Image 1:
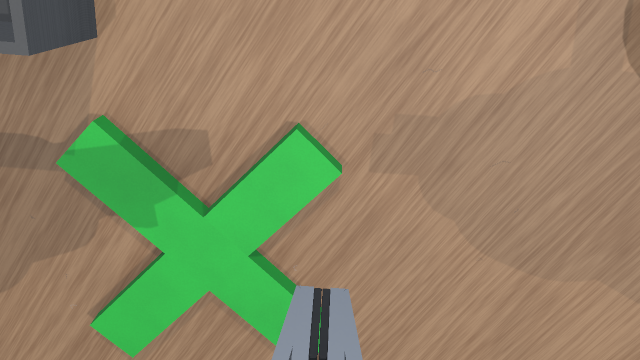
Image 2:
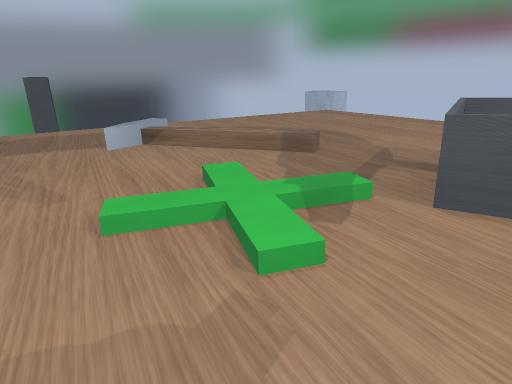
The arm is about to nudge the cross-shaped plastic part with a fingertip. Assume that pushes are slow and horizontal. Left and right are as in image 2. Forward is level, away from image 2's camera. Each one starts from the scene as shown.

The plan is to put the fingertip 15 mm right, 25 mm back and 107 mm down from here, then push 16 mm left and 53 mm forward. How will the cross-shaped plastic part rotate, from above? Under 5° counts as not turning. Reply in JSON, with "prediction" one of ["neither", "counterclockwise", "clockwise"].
{"prediction": "neither"}

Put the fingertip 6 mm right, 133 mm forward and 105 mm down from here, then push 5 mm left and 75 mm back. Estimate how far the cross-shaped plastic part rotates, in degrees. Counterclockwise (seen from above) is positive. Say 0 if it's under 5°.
-21

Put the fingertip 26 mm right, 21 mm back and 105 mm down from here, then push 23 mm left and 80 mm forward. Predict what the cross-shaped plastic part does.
It slides, and turns counterclockwise by about 10° (seen from above).

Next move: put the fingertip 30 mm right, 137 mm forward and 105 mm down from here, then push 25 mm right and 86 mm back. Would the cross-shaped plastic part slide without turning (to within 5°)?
No.

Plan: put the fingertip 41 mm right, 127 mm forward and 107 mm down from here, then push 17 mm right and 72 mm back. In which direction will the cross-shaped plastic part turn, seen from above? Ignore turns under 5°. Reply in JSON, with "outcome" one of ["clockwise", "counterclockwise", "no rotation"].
{"outcome": "clockwise"}

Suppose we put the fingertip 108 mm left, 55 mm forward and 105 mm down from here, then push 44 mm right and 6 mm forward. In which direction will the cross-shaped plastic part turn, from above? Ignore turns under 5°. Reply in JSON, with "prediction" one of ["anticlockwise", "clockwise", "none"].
{"prediction": "none"}

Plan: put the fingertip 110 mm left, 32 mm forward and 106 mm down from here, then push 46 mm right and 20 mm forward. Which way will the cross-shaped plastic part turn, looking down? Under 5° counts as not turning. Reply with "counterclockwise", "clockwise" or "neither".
neither

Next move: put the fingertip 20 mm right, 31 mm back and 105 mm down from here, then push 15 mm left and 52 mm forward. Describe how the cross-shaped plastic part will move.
It slides along with almost no turn.

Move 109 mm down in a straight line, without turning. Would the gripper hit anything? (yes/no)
yes

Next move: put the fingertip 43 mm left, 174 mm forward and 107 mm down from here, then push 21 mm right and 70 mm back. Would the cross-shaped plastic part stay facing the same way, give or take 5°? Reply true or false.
true

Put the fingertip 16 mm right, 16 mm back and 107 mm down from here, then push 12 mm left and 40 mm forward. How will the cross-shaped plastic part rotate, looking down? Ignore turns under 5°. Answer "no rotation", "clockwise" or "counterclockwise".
no rotation

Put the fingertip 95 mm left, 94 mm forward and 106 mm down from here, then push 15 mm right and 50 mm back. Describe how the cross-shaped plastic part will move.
It slides, and turns counterclockwise by about 15° (seen from above).

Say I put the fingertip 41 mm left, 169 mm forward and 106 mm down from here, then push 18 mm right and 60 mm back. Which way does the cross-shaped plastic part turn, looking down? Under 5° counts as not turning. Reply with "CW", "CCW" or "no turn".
no turn
